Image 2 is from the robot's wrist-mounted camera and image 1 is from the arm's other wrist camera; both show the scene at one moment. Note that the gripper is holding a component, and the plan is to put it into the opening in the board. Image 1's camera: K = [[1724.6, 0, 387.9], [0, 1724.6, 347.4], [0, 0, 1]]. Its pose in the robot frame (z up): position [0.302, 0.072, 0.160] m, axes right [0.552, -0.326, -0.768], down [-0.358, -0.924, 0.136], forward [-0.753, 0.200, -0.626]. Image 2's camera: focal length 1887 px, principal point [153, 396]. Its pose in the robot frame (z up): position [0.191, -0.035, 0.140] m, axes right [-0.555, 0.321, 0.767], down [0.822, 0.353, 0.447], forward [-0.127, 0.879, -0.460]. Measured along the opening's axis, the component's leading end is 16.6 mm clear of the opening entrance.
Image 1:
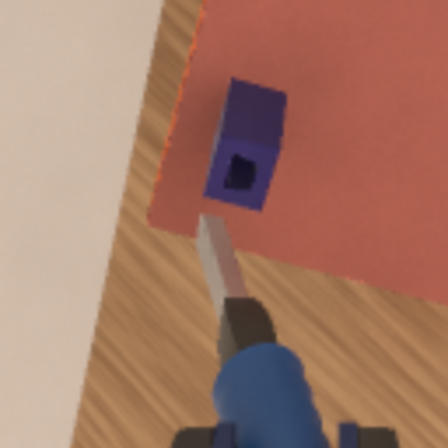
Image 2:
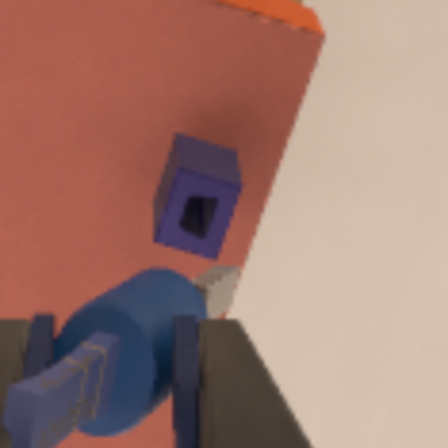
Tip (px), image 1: [210, 229]
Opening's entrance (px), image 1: [241, 175]
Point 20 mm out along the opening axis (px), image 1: [227, 262]
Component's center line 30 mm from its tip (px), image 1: [268, 416]
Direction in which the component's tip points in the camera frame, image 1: [-0.26, -0.65, 0.71]
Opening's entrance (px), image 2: [197, 215]
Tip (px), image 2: [222, 283]
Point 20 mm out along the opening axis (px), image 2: [203, 273]
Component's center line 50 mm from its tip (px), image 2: [72, 393]
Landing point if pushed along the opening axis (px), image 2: [216, 235]
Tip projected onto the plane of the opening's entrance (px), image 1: [222, 158]
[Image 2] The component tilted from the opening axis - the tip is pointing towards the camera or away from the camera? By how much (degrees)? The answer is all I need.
Away, 11°
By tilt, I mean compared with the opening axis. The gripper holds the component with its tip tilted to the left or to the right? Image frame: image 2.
The tip is tilted to the right.
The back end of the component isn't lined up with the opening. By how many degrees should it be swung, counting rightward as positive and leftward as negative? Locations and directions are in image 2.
+14°
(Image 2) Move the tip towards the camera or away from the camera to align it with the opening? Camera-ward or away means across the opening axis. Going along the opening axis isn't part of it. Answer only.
Towards
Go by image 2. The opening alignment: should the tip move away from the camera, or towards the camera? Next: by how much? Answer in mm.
Towards, 2 mm
